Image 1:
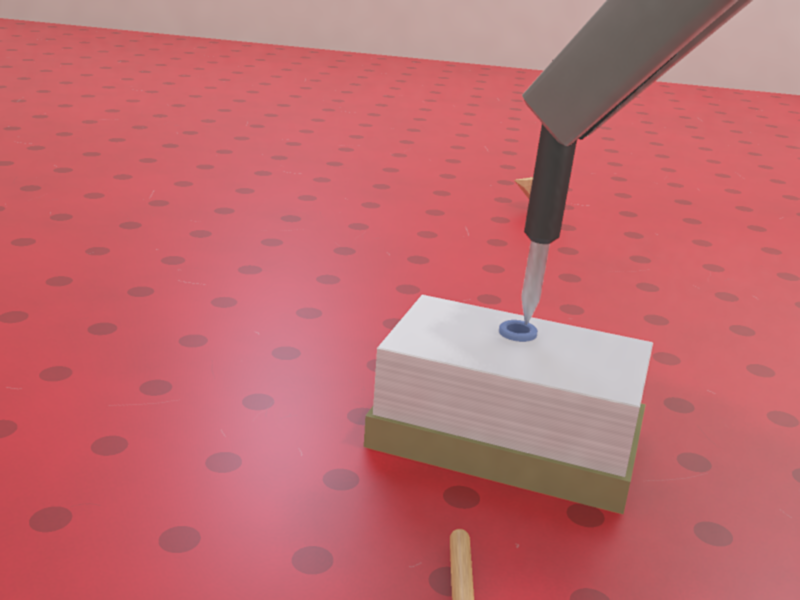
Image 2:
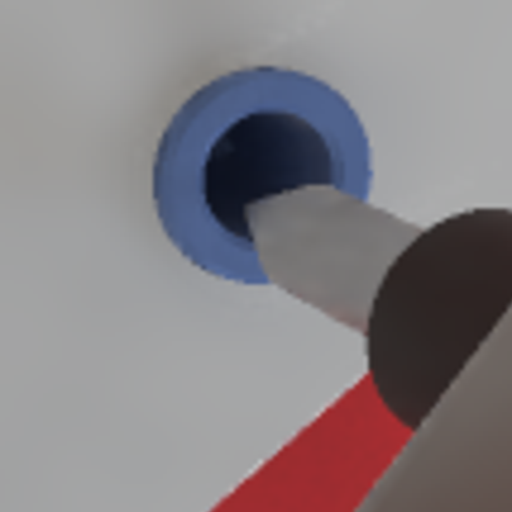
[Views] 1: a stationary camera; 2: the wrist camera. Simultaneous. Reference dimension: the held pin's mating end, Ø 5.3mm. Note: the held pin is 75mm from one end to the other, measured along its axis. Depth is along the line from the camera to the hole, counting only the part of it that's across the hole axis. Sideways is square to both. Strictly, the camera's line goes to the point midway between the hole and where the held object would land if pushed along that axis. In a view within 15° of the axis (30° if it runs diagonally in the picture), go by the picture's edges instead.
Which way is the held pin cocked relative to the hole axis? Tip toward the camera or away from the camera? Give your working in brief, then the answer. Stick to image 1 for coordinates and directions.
Tip at (526, 324)
30 mm back along its center line: (543, 223)
If it were straight, that would be at (540, 225)
The difference has a component of 2.8 px away from the camera
At about 1.19 px/mm, that's 2.8 / 1.19 = 2.4 mm
Its back end leans asin(2.4 / 30) = 5° that way, so its tip points toward the camera
=> Toward
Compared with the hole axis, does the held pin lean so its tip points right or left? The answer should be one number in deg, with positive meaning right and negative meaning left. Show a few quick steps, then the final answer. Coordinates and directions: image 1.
Tip at (526, 324)
30 mm back along its center line: (543, 223)
If it were straight, that would be at (540, 225)
The difference has a component of 3.1 px right
At about 3.72 px/mm, that's 3.1 / 3.72 = 0.8 mm
Its back end leans asin(0.8 / 30) = 2° that way, so its tip points left
=> -2
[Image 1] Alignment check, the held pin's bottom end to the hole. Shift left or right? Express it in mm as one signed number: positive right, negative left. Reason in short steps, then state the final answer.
Tip at (526, 324), hole at (518, 327)
Gap along the axis ≈ 1.3 mm
Pushed straight in, it lands at (525, 328)
Its miss has a component of 7.0 px right
Scale that way ≈ 3.54 px/mm
Offset = 7.0 / 3.54 = 2.0 mm
=> -2.0
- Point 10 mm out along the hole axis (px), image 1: (523, 295)
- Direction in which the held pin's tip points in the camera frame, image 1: [-0.11, 0.93, 0.35]
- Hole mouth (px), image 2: (271, 177)
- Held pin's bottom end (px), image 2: (253, 209)
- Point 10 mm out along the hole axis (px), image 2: (339, 197)
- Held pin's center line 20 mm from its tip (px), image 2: (412, 291)
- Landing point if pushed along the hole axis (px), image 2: (245, 207)
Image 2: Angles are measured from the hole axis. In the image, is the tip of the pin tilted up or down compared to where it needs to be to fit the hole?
up
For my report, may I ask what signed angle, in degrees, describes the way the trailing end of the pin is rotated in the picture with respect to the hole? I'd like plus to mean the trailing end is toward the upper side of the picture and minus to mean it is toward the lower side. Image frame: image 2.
-3°
